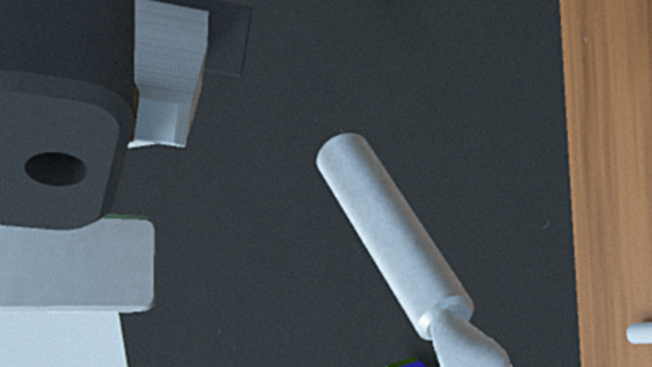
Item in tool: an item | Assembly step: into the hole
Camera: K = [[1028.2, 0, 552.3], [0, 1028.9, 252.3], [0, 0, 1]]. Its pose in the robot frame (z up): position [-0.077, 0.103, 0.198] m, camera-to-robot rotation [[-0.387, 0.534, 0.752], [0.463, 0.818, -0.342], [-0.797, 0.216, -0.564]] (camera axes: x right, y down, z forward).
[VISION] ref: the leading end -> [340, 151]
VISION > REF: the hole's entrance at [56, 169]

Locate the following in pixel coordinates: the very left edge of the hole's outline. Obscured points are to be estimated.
[24, 169]
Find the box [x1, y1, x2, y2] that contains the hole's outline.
[24, 152, 87, 186]
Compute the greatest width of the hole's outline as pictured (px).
63 px
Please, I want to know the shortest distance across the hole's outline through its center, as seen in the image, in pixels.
34 px
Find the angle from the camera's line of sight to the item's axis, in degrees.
45°
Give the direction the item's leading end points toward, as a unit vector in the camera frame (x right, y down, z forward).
[-0.50, -0.66, 0.56]
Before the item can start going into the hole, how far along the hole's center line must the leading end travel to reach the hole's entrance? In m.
0.004 m
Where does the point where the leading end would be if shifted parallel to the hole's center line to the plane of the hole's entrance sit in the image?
[338, 128]
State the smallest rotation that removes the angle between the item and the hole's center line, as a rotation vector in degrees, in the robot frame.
[14, 5, -14]
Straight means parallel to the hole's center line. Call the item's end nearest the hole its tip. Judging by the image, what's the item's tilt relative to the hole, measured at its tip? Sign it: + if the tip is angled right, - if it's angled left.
-16°
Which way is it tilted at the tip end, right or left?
left
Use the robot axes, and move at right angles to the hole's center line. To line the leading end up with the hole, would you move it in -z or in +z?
+z
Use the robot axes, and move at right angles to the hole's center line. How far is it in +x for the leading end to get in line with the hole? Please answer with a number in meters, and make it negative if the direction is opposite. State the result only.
+0.013
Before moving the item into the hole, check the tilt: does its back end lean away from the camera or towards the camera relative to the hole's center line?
Towards
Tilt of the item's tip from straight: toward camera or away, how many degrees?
Away, 13°
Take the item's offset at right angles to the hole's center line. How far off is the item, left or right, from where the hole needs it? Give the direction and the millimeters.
33 mm right
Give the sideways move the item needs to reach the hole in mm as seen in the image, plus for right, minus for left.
-33 mm
